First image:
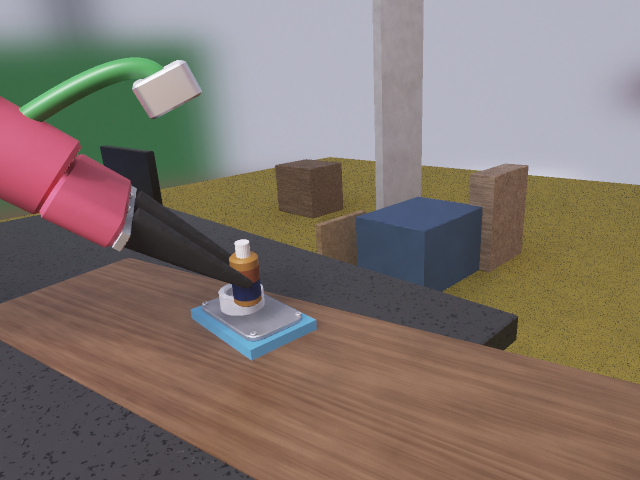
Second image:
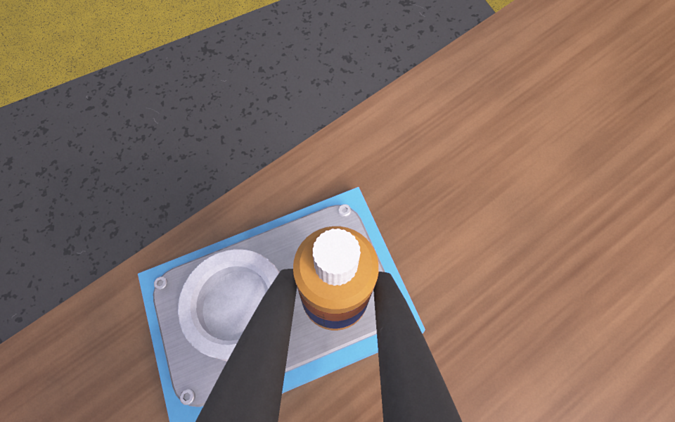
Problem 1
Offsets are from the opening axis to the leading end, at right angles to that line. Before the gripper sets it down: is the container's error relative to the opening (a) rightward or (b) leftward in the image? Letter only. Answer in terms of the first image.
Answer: a
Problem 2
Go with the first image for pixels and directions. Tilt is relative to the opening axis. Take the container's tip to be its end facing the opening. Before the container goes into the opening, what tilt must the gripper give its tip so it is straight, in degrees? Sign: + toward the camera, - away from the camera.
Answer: +5.4°
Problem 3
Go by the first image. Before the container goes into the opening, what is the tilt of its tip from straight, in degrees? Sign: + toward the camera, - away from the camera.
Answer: -5.4°
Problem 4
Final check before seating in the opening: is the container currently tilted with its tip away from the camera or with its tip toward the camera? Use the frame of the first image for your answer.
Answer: It is tilted with its tip 5.4° away from the camera.
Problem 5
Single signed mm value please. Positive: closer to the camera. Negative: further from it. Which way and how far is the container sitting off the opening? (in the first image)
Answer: 40
